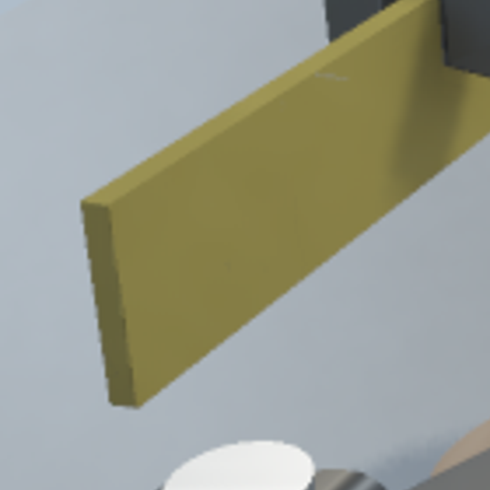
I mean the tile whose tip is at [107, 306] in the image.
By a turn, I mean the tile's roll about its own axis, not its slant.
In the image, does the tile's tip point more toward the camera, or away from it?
Toward

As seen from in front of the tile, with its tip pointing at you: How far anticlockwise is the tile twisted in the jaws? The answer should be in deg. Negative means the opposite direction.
-24

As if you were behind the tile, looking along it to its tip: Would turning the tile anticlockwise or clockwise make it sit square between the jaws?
Clockwise
